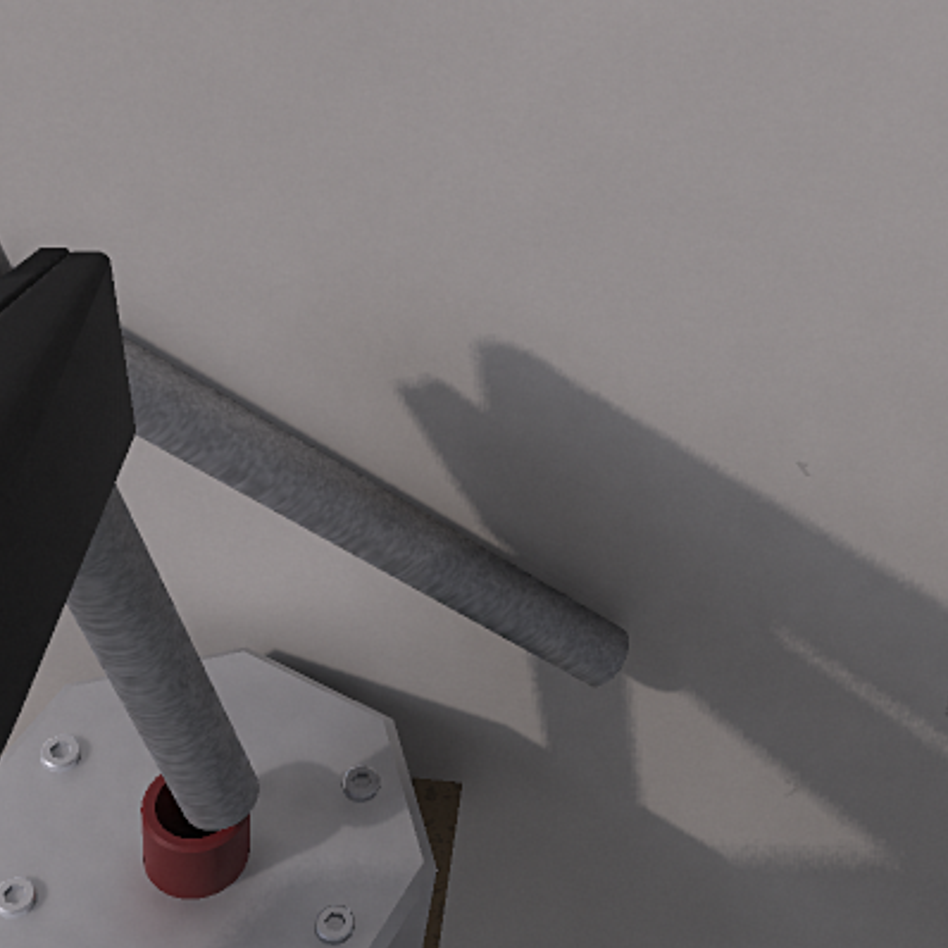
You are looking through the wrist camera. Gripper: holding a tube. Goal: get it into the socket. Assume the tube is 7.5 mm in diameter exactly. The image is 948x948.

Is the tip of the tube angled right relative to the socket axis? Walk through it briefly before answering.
Tip at (220, 795)
30 mm back along its center line: (135, 630)
If it were straight, that would be at (221, 628)
The difference has a component of 87.3 px left
At about 12.19 px/mm, that's 87.3 / 12.19 = 7.2 mm
Its tail end leans asin(7.2 / 30) = 14° that way, so its tip points right
Answer: yes

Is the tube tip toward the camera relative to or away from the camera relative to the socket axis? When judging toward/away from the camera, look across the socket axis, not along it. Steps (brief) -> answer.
Tip at (220, 795), socket at (196, 803)
Gap along the axis ≈ 4.1 mm
Pushed straight in, it lands at (220, 815)
Its miss has a component of 14.7 px toward the camera
Scale that way ≈ 8.92 px/mm
Offset = 14.7 / 8.92 = 1.6 mm
Answer: toward
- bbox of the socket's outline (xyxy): [154, 768, 237, 838]
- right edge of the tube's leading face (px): (259, 787)
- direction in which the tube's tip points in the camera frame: [-0.02, 0.68, 0.74]
